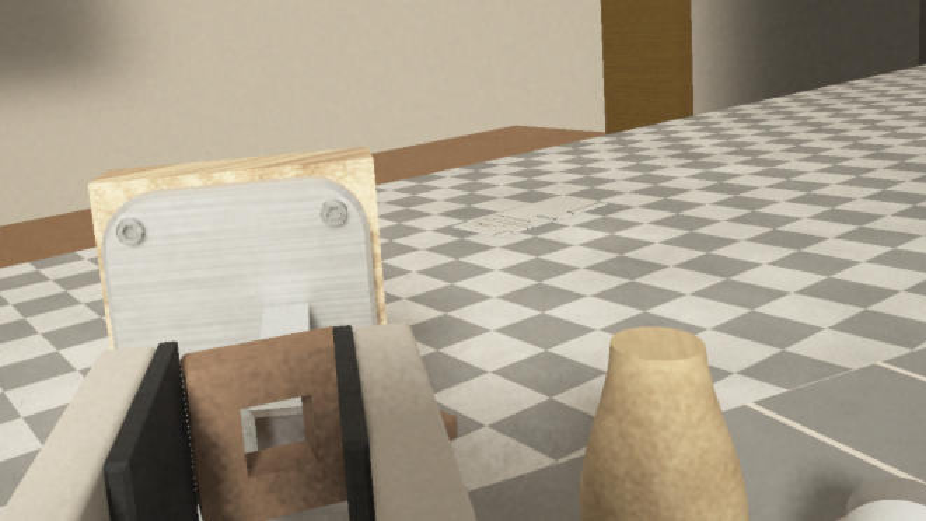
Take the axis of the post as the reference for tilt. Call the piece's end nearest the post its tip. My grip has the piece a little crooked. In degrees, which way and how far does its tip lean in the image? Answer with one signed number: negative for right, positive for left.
15°

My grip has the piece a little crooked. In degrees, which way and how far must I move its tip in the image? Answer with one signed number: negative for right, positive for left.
-15°

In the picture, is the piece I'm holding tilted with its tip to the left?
Yes

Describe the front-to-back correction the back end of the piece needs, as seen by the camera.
Leaning away from the camera

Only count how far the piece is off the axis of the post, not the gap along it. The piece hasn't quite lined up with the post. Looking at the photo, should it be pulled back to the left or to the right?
It should be pulled back to the right.

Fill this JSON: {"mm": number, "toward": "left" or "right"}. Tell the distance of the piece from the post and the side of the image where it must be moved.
{"mm": 1.7, "toward": "right"}

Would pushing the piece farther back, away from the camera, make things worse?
No
